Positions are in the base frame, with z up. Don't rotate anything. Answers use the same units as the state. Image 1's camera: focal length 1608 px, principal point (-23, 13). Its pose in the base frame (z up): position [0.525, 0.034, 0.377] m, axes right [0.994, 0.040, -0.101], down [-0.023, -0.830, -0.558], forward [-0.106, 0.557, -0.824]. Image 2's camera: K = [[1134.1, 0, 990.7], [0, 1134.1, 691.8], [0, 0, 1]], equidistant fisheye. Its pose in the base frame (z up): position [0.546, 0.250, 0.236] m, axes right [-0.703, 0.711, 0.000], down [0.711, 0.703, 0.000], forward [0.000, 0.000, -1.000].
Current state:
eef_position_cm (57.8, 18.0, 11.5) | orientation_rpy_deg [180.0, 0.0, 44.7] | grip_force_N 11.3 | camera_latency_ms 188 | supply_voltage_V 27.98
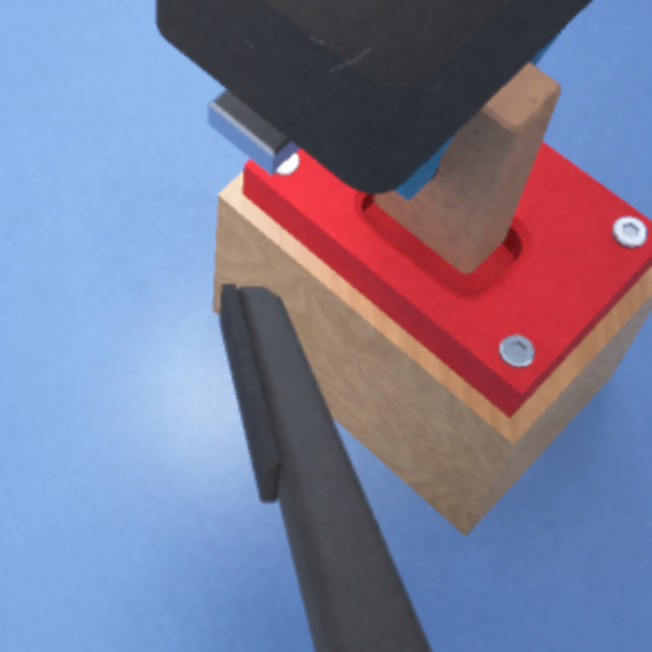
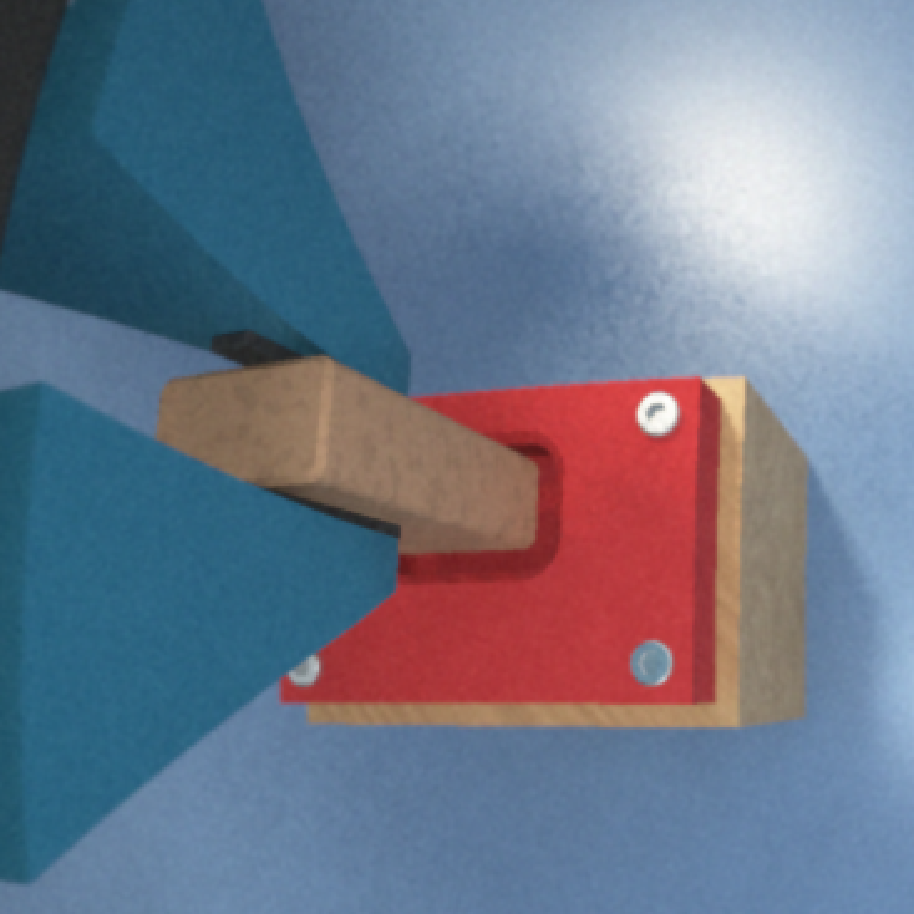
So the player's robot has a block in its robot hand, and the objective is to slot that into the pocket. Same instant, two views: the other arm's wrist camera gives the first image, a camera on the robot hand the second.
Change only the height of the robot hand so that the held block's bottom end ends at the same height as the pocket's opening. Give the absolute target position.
(57.8, 18.0, 11.5)
